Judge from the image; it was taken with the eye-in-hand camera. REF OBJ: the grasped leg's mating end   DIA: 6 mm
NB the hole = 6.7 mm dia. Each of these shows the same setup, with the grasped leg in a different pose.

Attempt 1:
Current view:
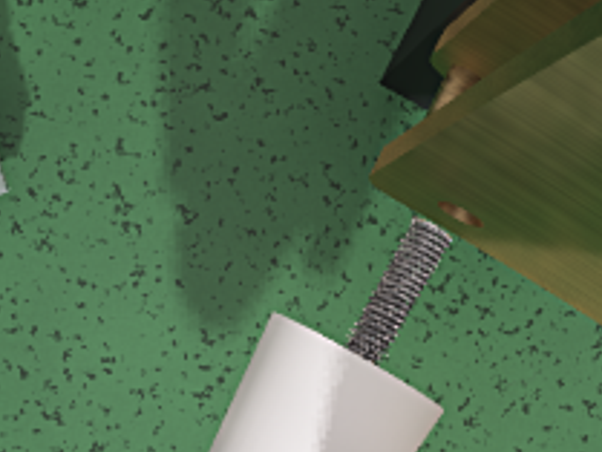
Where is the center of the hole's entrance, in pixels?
(460, 214)
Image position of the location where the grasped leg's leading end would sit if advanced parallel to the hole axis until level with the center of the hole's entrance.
(445, 204)

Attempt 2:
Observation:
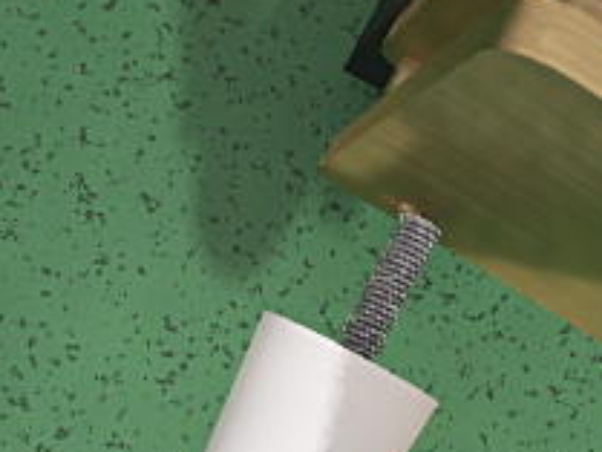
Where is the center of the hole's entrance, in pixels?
(405, 207)
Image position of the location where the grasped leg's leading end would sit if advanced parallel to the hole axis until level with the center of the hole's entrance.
(425, 216)

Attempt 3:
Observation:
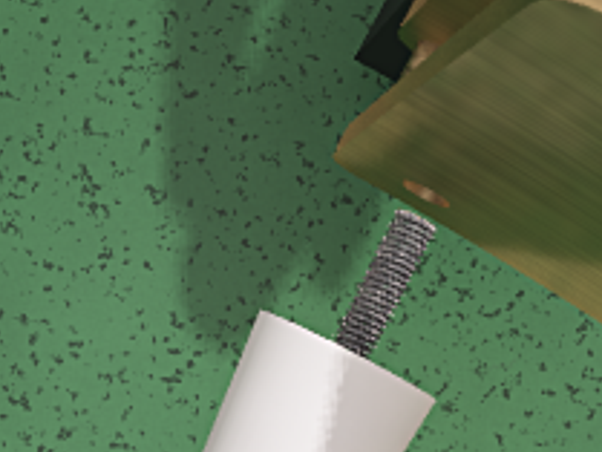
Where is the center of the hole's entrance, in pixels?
(425, 194)
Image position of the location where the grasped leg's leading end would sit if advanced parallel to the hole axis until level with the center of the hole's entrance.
(425, 201)

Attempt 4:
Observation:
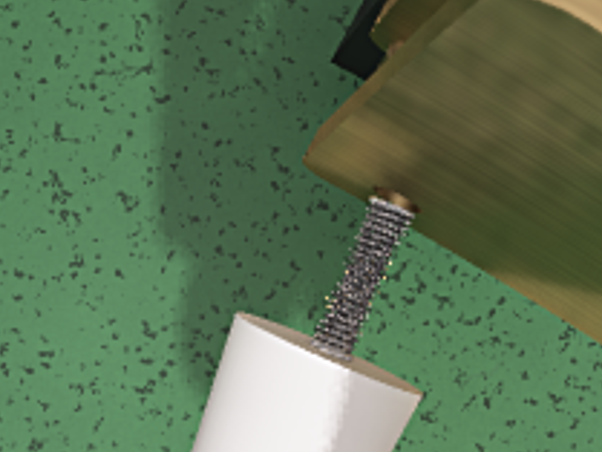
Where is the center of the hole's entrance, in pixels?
(397, 199)
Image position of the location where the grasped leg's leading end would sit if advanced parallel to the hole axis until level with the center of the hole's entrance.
(395, 201)

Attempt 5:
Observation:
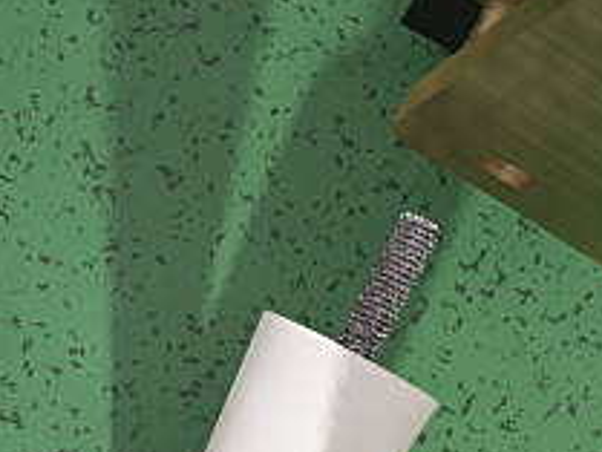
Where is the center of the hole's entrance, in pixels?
(507, 173)
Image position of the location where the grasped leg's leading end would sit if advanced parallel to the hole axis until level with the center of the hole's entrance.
(433, 199)

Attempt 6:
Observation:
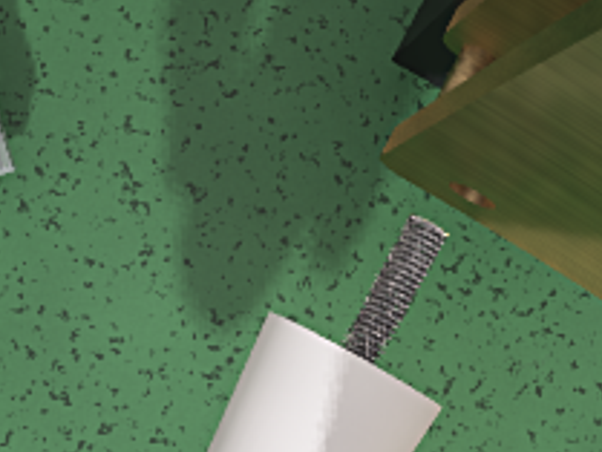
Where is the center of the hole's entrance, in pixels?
(472, 196)
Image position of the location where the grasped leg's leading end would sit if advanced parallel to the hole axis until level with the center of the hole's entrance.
(449, 185)

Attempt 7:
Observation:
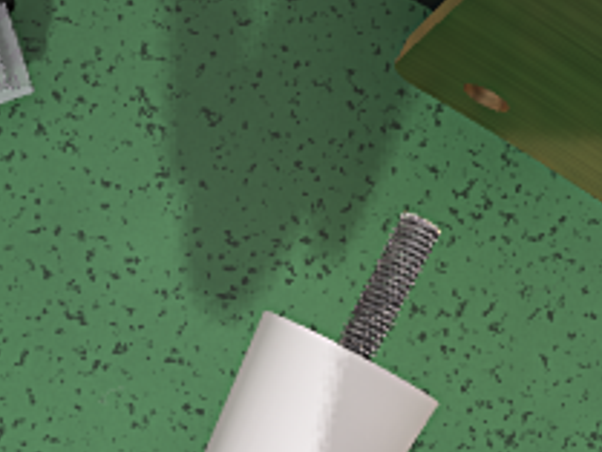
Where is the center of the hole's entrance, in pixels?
(486, 97)
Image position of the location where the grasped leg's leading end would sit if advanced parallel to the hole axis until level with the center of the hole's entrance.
(486, 97)
